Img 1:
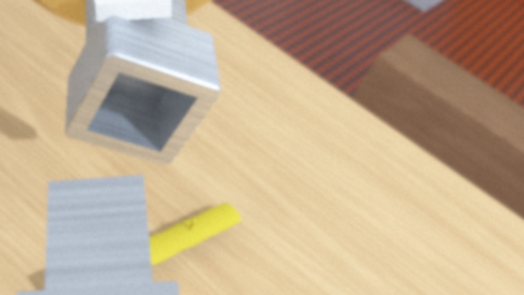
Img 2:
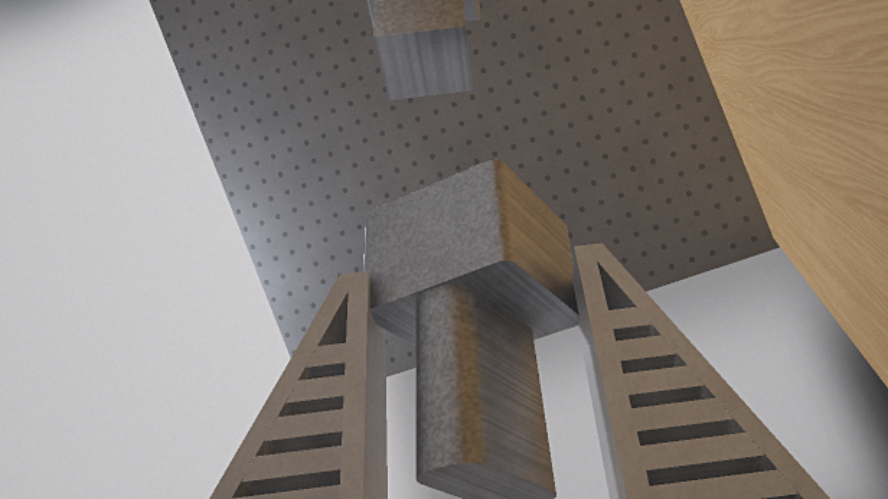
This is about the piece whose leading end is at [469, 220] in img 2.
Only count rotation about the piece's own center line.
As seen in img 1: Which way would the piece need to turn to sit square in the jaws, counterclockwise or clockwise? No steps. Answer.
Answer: Counterclockwise

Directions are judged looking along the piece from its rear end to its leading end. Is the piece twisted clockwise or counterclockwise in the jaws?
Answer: Counterclockwise

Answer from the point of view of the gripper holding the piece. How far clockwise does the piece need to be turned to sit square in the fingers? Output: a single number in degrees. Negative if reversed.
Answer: 27

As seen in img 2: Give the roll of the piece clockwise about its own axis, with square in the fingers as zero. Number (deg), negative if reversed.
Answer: -27
